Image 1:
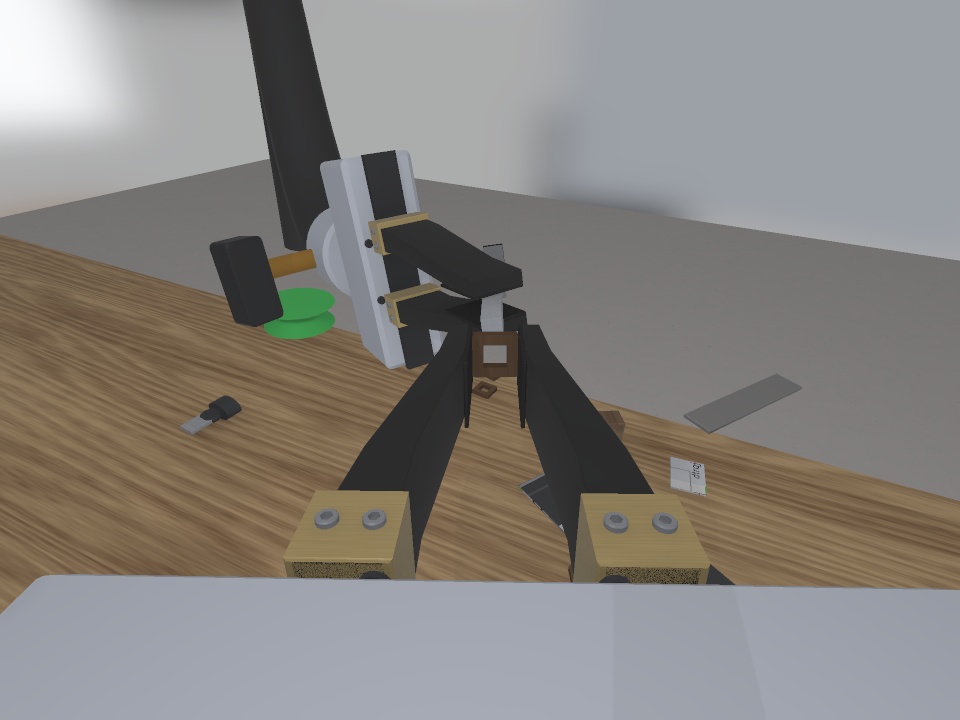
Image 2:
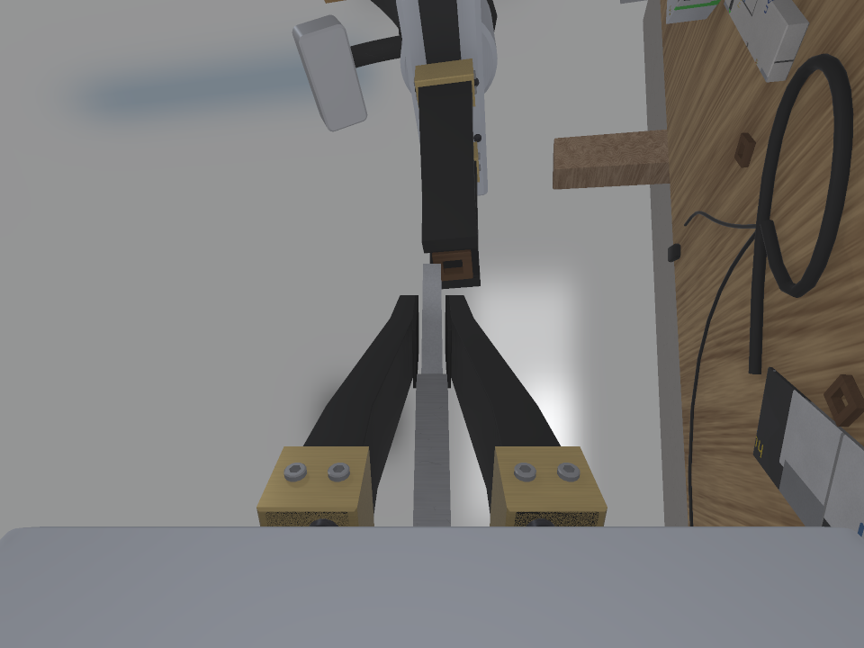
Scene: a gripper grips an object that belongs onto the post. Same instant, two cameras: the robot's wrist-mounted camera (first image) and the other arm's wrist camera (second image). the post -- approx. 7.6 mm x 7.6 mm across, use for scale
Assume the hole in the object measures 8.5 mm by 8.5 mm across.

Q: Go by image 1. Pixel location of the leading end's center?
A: x=494, y=352

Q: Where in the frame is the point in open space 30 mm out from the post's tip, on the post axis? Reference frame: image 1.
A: x=491, y=361

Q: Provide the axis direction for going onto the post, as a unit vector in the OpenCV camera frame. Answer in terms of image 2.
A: [0.00, 0.81, -0.58]

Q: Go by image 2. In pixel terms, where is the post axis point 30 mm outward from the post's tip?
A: x=431, y=222

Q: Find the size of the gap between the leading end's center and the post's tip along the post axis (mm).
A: 1

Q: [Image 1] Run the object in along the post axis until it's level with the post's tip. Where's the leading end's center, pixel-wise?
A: x=494, y=351

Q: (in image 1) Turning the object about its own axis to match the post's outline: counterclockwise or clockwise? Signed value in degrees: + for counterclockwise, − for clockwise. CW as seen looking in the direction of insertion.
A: 7

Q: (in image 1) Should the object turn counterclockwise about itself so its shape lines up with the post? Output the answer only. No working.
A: yes

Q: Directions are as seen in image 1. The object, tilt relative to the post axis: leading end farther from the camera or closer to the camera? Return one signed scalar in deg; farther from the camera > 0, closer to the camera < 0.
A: 0

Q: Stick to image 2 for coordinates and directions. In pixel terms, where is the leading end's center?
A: x=453, y=267

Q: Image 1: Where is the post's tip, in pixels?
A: x=492, y=328

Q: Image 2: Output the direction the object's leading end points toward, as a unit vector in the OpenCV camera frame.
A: [0.00, 0.79, -0.61]

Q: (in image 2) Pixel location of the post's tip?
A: x=431, y=269

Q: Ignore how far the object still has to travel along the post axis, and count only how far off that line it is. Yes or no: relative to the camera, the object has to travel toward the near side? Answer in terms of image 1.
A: Yes

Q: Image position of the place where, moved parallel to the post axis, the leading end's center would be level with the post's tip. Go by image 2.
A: x=453, y=269

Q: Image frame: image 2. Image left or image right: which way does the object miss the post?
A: Image right

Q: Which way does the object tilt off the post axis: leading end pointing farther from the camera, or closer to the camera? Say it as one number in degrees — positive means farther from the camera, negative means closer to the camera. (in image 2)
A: -2
